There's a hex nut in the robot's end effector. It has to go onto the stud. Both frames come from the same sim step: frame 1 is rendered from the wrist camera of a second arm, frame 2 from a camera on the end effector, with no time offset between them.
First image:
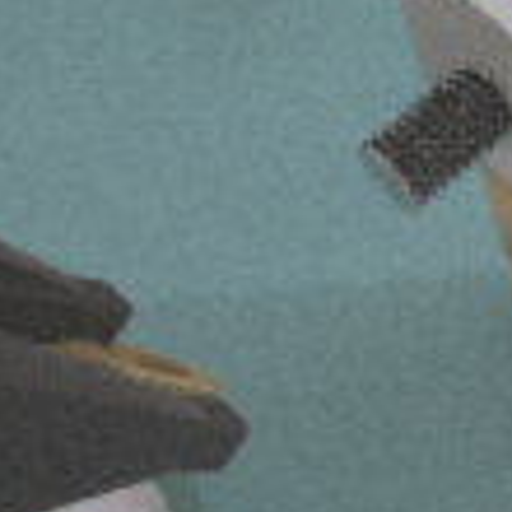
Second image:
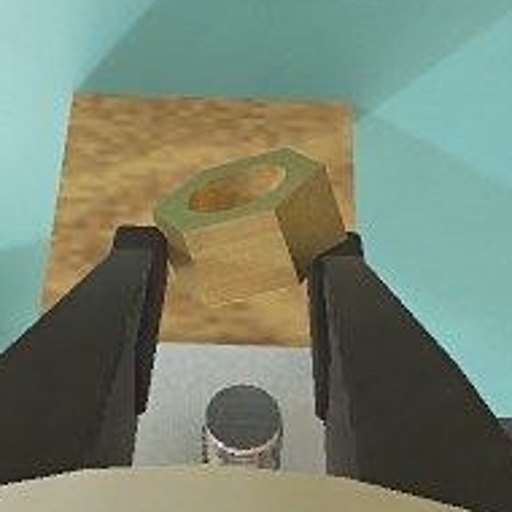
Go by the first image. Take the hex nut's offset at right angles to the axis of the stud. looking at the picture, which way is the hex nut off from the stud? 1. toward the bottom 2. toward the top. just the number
2

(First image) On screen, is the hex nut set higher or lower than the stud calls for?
higher

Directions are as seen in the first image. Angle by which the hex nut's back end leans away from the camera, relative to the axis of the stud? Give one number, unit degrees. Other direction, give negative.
13

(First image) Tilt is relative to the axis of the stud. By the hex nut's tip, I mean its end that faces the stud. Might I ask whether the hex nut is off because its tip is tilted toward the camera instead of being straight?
Yes

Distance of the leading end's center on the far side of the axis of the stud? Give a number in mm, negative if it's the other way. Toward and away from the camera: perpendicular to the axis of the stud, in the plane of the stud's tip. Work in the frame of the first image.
0.0

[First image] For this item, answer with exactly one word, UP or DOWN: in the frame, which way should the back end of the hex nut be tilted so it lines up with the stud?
UP
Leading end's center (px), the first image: x=141, y=359
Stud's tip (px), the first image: x=385, y=181
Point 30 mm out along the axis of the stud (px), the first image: x=207, y=326
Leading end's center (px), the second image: x=262, y=261
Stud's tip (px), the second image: x=243, y=417
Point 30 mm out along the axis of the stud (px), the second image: x=247, y=296
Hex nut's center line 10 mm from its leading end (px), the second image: x=236, y=189
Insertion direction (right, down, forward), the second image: [-0.02, 0.64, 0.77]
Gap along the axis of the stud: 38.9 mm
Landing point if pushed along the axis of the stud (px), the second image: x=253, y=423
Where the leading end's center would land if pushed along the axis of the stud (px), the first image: x=376, y=170

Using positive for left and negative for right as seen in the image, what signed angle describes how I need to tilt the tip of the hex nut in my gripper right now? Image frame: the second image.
20°

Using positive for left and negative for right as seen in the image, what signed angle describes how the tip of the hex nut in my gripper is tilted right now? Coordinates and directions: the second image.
-20°

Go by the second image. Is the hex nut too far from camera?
No

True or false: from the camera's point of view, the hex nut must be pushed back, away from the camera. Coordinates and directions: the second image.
True
